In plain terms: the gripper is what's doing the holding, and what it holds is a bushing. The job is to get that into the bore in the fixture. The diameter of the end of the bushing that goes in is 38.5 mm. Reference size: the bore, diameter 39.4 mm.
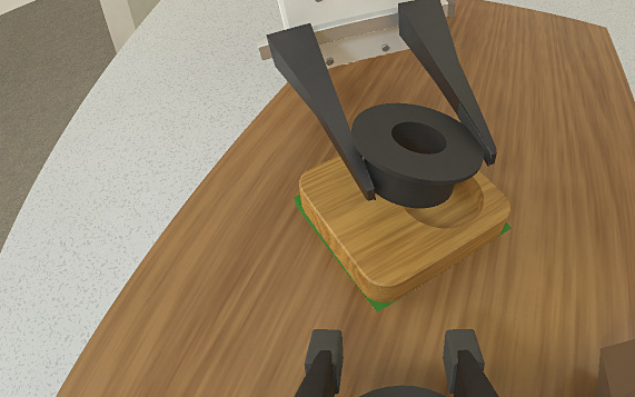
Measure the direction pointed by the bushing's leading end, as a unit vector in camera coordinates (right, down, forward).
[-0.18, 0.72, 0.67]

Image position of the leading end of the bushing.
[408, 176]

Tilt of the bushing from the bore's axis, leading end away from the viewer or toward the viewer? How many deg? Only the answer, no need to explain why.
toward, 9 deg

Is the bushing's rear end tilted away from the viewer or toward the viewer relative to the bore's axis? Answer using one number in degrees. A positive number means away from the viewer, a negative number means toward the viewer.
9

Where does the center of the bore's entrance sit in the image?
[441, 193]

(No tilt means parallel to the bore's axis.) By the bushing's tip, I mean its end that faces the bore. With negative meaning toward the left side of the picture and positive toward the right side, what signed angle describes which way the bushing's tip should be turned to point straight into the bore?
+6°

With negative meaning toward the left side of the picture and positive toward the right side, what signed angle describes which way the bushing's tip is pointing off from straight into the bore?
-6°

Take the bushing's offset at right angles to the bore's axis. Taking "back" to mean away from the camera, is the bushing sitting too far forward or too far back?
too far forward

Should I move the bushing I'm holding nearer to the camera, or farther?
I should move it farther.

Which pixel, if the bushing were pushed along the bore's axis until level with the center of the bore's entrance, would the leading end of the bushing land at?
[404, 201]

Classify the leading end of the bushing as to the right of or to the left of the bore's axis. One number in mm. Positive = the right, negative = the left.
-15.3

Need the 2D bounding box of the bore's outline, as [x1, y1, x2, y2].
[398, 162, 483, 228]
